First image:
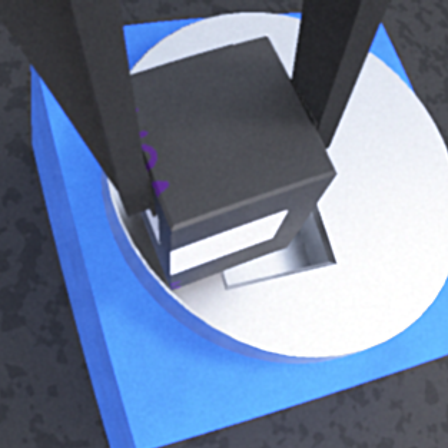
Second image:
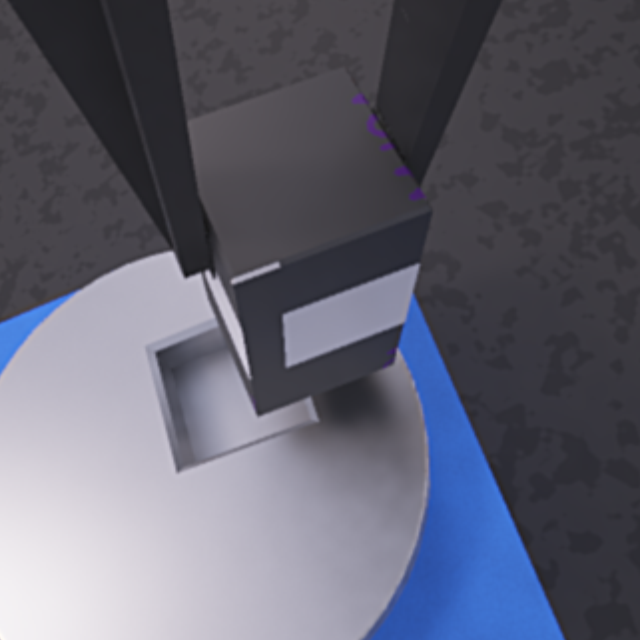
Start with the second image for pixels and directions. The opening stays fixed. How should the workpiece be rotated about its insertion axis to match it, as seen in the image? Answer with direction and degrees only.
clockwise 5 degrees
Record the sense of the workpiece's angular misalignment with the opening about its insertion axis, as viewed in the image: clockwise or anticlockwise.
anticlockwise
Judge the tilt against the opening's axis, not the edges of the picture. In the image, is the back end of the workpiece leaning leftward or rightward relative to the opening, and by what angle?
Rightward, 11°
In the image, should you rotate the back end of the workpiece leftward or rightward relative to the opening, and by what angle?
Leftward, 11°
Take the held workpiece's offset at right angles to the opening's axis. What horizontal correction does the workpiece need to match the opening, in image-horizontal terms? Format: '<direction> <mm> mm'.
left 21.2 mm
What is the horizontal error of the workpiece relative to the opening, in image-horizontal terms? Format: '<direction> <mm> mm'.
right 21.2 mm
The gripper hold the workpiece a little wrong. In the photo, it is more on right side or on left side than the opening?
Right side
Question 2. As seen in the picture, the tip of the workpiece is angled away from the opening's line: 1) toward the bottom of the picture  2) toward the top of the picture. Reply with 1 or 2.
1
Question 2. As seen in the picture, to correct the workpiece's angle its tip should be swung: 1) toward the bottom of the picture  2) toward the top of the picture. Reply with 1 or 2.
2
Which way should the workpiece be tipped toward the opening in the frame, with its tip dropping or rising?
rising
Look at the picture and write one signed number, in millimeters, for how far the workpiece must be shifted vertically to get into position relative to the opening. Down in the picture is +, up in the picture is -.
+5.5 mm
